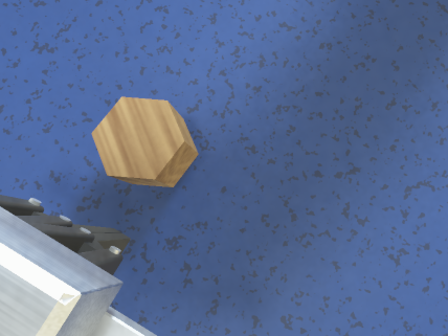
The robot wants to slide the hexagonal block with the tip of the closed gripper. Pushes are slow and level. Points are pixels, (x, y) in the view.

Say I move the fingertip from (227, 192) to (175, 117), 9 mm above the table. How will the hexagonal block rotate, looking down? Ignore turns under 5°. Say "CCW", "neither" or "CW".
CCW
